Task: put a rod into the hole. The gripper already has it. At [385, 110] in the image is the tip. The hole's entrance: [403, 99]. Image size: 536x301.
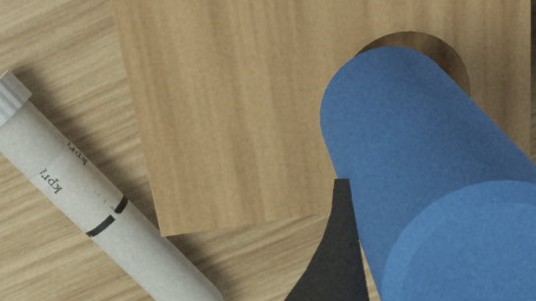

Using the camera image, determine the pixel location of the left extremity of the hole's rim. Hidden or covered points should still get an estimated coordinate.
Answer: [336, 100]
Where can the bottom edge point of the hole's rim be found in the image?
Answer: [398, 162]
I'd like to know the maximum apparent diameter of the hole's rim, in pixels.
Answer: 139
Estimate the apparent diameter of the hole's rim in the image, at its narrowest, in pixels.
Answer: 126
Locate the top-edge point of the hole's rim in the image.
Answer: [408, 31]
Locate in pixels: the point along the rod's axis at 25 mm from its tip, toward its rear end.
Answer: [411, 153]
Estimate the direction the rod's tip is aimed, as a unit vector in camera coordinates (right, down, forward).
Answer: [-0.05, -0.43, 0.90]
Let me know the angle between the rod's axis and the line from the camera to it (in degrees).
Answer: 20
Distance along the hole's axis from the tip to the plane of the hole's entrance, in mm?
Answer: 10 mm
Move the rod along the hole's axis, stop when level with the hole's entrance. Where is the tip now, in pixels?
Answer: [376, 97]
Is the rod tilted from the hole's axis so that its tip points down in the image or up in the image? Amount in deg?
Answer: 0°
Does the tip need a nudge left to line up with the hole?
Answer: No
